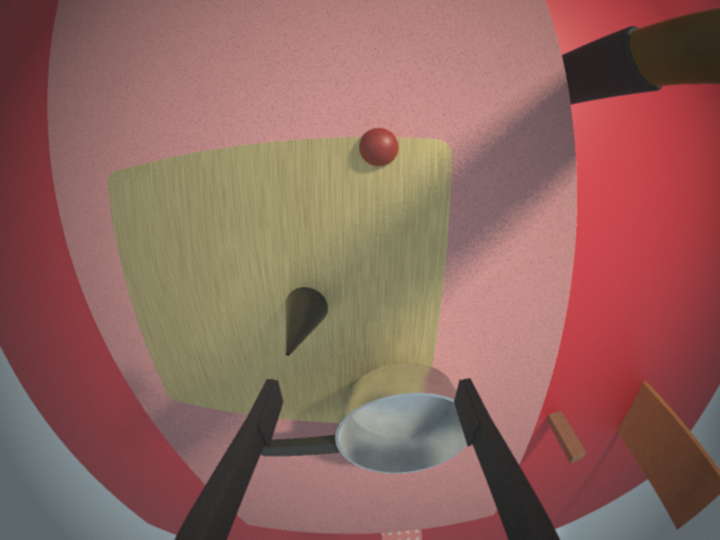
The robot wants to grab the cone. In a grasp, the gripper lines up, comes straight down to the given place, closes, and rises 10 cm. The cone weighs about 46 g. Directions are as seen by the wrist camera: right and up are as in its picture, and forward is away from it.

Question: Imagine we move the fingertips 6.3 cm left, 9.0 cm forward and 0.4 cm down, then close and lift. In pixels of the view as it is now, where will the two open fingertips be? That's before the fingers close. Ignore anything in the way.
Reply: (239, 348) and (343, 353)

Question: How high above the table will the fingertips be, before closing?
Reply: 7.9 cm

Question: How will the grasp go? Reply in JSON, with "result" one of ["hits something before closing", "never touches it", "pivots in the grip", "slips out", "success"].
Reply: {"result": "success"}

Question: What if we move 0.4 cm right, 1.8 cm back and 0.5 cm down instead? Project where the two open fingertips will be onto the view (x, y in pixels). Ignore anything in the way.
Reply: (279, 415) and (473, 413)

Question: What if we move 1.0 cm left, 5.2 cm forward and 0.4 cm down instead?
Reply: (287, 366) and (418, 367)
